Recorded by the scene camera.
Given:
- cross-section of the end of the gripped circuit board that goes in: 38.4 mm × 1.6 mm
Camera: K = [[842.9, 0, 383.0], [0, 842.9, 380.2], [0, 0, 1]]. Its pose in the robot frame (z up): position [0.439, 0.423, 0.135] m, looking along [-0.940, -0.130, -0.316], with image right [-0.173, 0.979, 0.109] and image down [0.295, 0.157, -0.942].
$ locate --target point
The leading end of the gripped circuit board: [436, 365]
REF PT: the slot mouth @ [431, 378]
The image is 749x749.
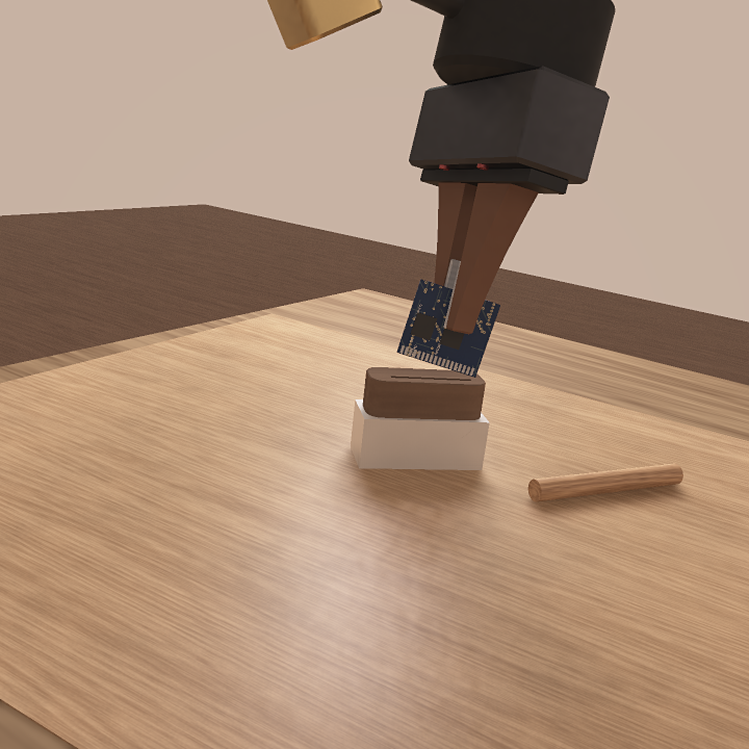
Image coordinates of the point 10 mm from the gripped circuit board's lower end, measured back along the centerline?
[443, 344]
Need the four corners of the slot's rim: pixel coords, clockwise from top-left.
[390, 376], [470, 379], [471, 380], [391, 377]
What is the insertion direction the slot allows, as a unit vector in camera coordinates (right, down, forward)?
[-0.11, 0.94, 0.32]
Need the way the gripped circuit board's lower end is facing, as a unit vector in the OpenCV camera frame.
[-0.31, 0.94, 0.16]
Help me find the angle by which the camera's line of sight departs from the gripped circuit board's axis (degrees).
83.0°
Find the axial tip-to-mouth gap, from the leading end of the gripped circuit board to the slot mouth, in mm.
8.1 mm
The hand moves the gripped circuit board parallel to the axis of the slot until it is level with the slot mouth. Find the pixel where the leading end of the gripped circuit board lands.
[433, 381]
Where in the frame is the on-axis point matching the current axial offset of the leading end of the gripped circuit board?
[433, 362]
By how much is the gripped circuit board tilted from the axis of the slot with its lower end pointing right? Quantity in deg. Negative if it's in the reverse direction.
-10.9
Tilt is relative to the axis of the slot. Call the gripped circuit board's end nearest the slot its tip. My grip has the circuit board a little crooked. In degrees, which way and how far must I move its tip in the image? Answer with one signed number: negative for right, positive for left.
-10.9°
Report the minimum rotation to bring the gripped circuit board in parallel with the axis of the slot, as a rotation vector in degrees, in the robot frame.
[10, 10, 0]
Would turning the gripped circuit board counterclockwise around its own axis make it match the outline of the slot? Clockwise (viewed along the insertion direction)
yes
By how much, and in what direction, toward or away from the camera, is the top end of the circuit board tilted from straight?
9.8° away from the camera
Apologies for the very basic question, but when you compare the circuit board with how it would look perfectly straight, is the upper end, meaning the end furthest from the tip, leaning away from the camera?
Yes
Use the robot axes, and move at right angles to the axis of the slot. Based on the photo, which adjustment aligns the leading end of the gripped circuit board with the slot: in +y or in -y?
-y
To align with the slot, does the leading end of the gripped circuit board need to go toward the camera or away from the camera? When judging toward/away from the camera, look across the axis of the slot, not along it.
away
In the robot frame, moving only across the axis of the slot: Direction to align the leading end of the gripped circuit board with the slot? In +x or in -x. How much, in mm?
-x, 4.0 mm
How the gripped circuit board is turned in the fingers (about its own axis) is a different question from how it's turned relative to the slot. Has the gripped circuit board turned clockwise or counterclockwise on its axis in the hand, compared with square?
clockwise
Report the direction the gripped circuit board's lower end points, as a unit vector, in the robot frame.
[0.18, -0.18, -0.97]
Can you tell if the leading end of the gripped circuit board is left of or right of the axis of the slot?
right
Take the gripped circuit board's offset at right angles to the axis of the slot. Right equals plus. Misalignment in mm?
1.3 mm
